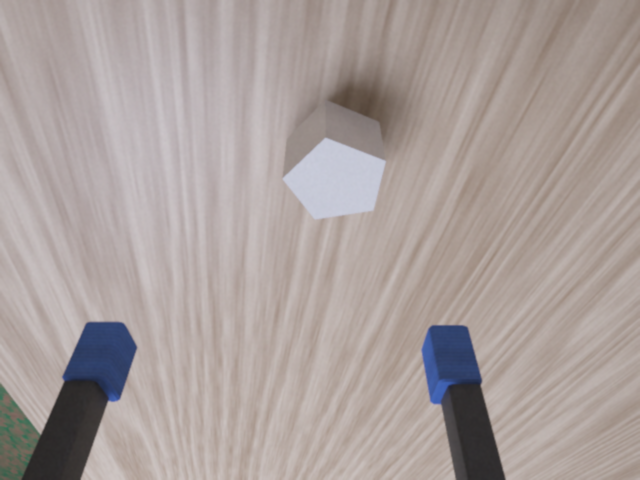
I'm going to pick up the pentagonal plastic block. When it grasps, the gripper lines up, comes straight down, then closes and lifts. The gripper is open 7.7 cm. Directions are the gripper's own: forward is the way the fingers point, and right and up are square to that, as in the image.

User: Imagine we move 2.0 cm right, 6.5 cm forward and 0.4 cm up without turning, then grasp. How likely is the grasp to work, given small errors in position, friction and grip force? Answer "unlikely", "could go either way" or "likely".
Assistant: could go either way

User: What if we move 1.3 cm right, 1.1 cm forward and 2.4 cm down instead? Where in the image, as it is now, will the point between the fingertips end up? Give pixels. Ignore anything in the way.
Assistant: (326, 348)
